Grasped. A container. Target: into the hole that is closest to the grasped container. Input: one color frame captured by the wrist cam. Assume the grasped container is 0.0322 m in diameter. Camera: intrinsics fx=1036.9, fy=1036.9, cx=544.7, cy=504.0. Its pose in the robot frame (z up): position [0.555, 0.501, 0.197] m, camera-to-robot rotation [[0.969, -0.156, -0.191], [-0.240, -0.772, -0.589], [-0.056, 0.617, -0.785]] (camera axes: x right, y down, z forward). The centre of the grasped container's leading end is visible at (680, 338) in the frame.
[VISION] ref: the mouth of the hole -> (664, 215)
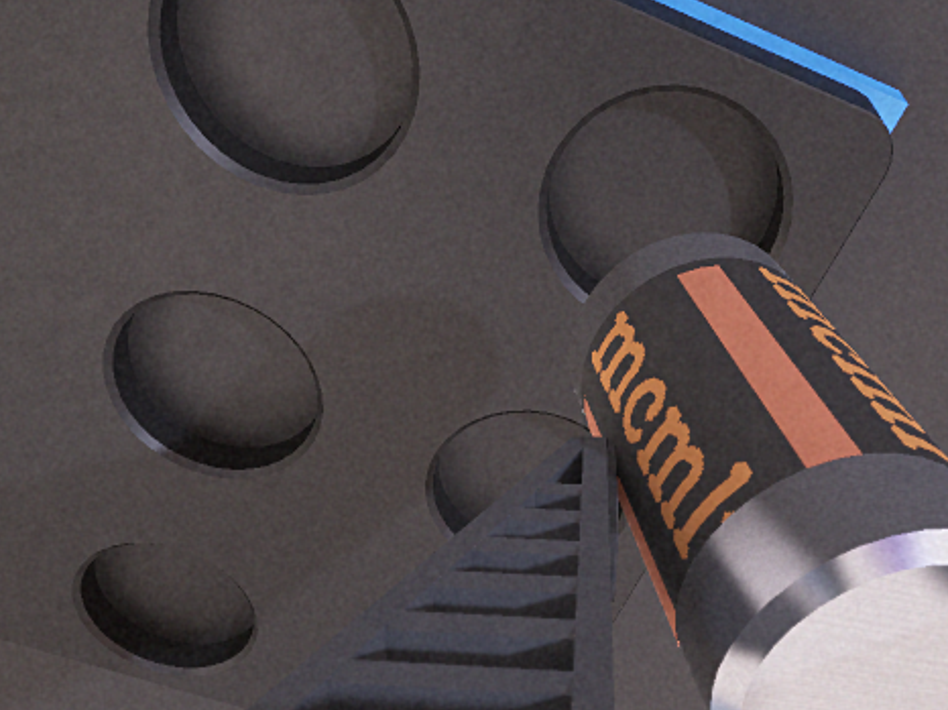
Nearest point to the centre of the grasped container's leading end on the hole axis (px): (676, 358)
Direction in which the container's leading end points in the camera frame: [-0.19, -0.60, 0.78]

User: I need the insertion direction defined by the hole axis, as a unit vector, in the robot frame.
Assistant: [0.00, 0.00, -1.00]

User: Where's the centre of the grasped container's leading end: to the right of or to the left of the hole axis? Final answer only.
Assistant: Right

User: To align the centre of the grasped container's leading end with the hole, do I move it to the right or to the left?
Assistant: Left

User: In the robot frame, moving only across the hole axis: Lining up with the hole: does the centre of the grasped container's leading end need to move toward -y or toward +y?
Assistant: -y

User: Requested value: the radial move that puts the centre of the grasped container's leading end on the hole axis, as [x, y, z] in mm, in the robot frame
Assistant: [-1.0, -2.9, 0.0]

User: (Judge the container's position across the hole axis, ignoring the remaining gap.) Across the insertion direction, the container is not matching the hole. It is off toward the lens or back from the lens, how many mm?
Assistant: Toward the lens, 3 mm.

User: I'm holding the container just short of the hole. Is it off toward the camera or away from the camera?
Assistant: It's off toward the camera.
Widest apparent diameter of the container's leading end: 209 px
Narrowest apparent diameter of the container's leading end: 171 px

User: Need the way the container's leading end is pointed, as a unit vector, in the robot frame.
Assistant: [-0.24, 0.05, -0.97]
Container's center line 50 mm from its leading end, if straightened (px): (703, 585)
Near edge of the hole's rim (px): (653, 95)
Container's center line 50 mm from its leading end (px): (825, 575)
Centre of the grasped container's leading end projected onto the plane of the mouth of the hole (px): (667, 199)

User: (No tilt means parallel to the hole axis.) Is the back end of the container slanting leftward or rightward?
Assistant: It slants rightward.
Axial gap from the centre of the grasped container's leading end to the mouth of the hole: 50 mm
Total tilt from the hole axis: 14 degrees
